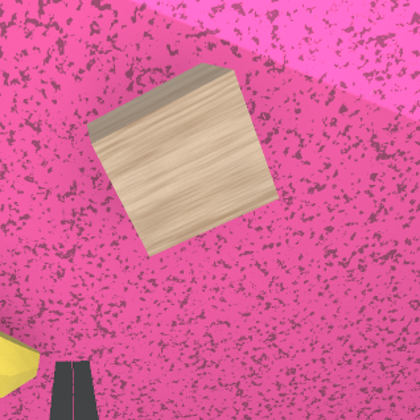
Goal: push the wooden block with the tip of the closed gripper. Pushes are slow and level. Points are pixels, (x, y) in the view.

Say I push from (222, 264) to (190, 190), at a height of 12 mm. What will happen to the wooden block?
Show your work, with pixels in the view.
In the view, it goes mostly up.
The center of mass is at (176, 158). Projected to the push's height, it's at (173, 155).
The push's line passes through the center of mass.
Pushing up, through the center of mass, slides it with almost no turn.
Answer: It slides along with almost no turn.
